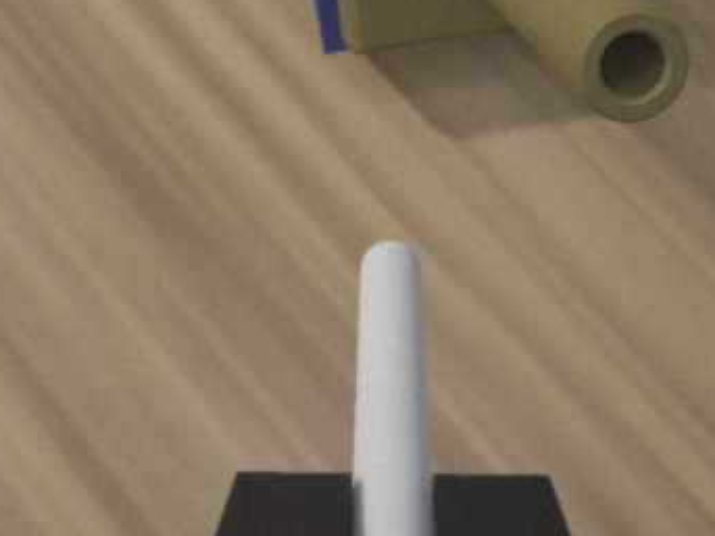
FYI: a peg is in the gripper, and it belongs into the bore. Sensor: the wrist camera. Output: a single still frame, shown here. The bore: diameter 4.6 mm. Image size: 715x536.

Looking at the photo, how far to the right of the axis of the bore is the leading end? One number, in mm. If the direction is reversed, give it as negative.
-16.9
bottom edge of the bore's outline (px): [633, 99]
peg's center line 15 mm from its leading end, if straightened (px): [444, 397]
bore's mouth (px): [634, 66]
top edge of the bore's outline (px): [635, 33]

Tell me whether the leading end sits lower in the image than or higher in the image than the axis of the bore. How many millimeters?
12.8 mm lower
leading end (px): [391, 269]
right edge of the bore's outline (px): [666, 65]
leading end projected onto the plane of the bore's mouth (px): [389, 266]
